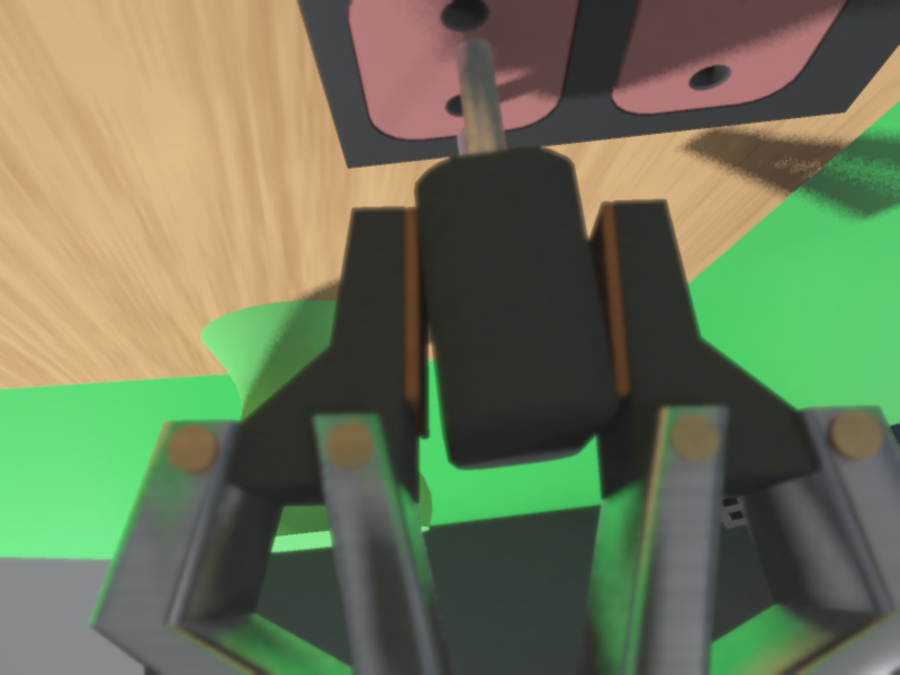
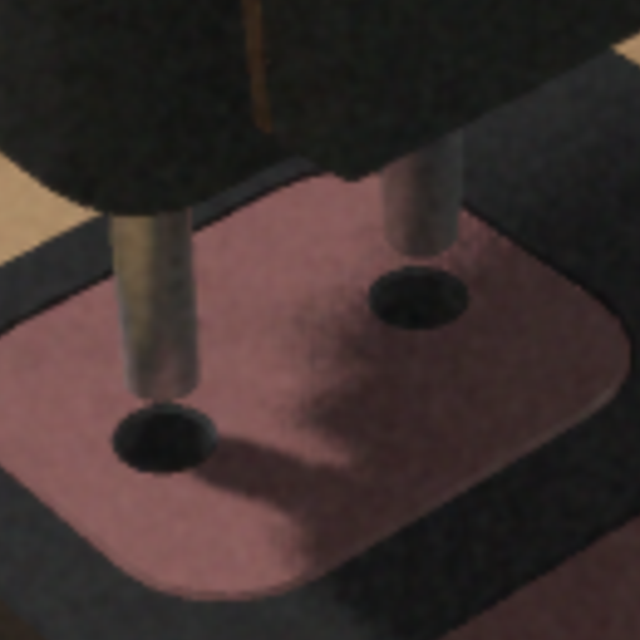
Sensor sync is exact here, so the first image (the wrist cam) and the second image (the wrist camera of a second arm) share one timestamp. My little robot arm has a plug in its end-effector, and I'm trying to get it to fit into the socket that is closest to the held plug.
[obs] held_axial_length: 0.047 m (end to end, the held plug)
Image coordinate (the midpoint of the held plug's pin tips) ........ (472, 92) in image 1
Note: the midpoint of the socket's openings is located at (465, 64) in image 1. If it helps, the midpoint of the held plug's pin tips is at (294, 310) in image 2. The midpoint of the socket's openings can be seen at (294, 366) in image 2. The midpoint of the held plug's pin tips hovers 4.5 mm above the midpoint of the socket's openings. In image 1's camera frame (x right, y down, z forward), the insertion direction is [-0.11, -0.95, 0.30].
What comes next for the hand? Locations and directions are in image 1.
It's lined up and straight, so guide it straight in.
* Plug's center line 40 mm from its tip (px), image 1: (515, 385)
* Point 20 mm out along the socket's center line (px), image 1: (484, 198)
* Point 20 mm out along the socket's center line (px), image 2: (285, 80)
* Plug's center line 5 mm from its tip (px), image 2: (292, 241)
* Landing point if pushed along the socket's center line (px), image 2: (296, 370)
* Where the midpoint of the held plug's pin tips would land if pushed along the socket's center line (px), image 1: (468, 64)
